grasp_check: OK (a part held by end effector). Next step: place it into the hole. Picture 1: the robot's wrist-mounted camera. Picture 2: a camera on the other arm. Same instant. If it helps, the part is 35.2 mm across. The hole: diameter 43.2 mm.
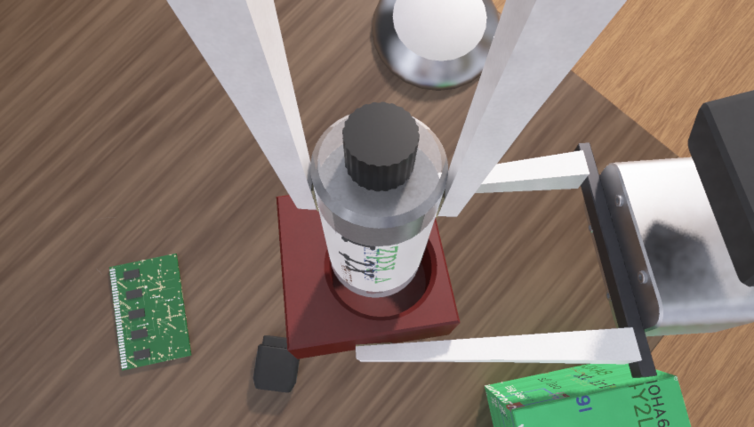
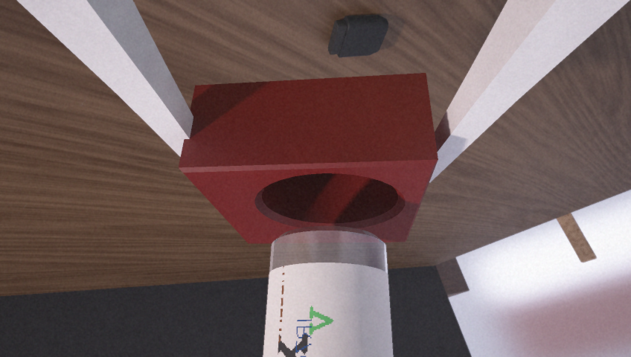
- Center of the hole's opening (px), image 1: (380, 263)
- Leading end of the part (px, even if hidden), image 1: (375, 254)
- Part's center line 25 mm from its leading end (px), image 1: (376, 230)
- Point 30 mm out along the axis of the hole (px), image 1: (383, 237)
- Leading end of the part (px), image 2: (328, 241)
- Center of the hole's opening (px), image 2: (329, 206)
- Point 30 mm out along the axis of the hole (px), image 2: (329, 305)
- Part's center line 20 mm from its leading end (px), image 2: (328, 309)
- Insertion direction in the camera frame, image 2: [0.02, -0.90, 0.44]
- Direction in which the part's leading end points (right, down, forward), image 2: [0.02, -0.90, 0.44]
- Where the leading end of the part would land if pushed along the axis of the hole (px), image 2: (328, 209)
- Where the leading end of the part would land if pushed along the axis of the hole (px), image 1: (374, 263)

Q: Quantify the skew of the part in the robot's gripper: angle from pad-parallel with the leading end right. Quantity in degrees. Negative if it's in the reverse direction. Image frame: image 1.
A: 0

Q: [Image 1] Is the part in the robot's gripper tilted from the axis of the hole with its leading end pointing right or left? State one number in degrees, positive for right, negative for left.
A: 0

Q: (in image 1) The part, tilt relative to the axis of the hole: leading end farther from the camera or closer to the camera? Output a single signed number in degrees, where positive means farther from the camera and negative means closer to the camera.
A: 0
